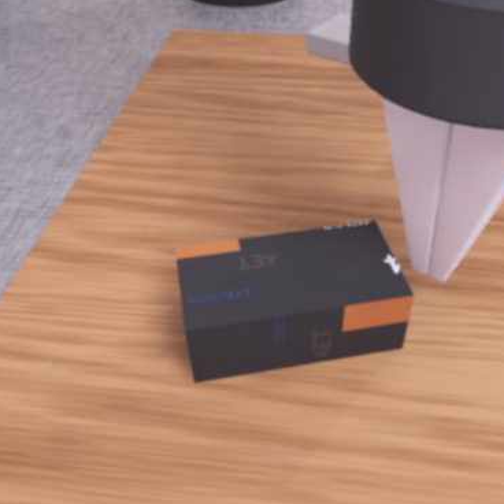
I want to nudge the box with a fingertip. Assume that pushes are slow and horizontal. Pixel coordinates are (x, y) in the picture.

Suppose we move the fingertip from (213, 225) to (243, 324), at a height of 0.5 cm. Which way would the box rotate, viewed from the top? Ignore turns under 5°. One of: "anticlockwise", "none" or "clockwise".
anticlockwise
